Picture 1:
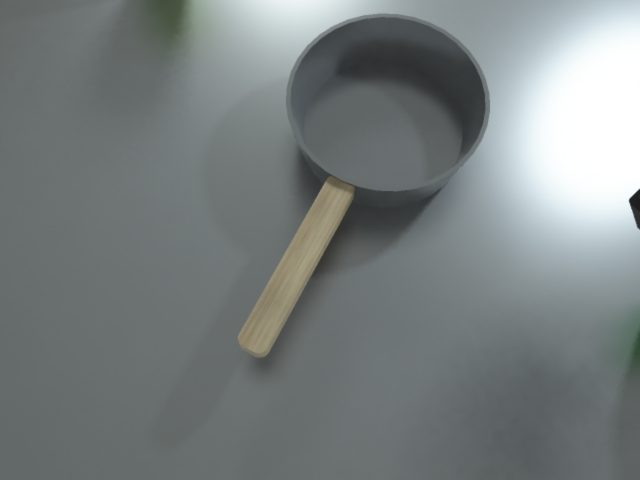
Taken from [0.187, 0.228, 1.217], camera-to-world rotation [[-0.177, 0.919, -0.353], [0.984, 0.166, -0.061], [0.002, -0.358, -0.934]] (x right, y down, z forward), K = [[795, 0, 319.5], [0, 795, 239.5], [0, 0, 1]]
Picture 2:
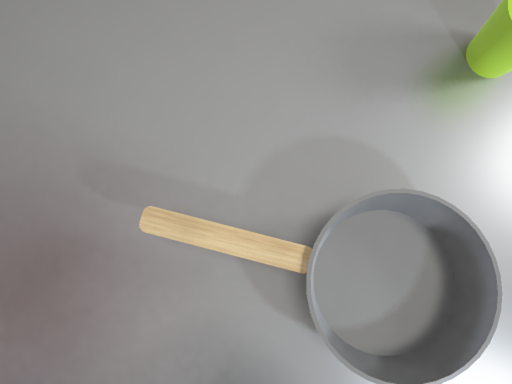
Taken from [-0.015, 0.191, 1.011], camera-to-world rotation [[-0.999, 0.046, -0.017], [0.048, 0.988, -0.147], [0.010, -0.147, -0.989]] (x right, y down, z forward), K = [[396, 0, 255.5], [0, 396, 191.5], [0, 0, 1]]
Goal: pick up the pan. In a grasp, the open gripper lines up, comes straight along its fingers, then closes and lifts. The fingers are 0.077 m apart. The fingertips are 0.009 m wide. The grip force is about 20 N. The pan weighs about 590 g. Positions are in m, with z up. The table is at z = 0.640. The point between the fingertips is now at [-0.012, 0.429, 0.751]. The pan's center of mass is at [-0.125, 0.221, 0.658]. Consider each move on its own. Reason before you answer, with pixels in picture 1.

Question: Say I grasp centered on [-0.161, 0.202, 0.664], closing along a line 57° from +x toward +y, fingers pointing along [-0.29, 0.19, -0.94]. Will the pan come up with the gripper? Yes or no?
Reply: Open fingertips: [329, 55] and [399, 112]
Their height above the table: 0.024 m
Way in: a finger hits the pan at [316, 43].
Answer: No

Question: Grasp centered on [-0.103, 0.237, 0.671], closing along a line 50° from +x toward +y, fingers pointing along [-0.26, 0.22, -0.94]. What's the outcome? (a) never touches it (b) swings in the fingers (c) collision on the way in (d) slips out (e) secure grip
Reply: Open fingertips: [363, 116] and [430, 185]
Their height above the table: 0.031 m
Way in: a finger hits the pan at [424, 184].
Answer: c
